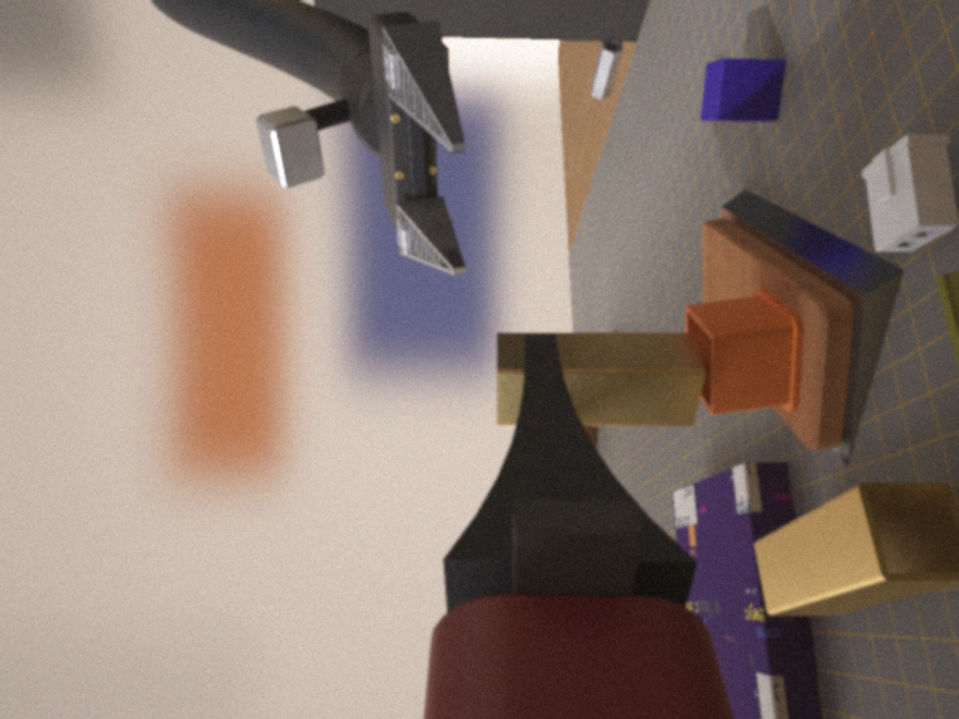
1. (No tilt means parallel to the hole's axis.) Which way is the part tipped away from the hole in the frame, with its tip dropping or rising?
dropping

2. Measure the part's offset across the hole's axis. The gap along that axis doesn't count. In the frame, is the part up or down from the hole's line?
It's down from the line in the frame.

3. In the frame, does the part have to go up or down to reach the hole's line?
It has to go up in the frame.

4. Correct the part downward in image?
No
